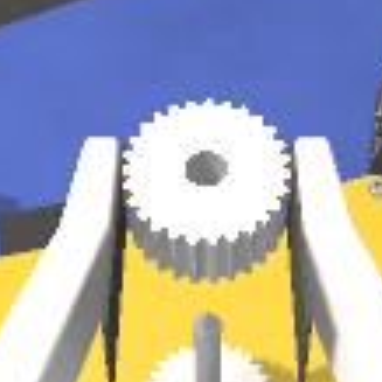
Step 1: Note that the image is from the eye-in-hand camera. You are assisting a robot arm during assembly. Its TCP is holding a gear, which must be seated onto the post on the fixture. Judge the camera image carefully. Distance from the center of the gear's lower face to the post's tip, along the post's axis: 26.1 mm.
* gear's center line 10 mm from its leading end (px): [206, 181]
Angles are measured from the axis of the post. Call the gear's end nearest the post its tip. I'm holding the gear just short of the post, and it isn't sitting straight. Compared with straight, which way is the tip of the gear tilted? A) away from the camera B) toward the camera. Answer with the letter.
A
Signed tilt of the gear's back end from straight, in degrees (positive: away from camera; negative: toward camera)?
-9°
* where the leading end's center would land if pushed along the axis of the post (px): [208, 302]
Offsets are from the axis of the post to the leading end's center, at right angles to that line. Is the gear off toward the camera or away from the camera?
away from the camera
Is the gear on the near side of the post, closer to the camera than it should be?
No
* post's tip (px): [207, 324]
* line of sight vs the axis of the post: 33 degrees
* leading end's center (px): [207, 213]
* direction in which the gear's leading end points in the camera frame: [0.01, 0.69, 0.72]
